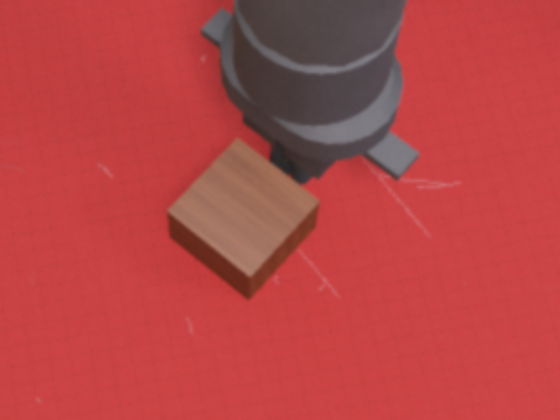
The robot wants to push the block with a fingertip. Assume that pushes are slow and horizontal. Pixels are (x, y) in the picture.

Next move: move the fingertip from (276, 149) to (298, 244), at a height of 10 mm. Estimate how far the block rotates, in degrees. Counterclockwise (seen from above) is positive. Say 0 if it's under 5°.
-27
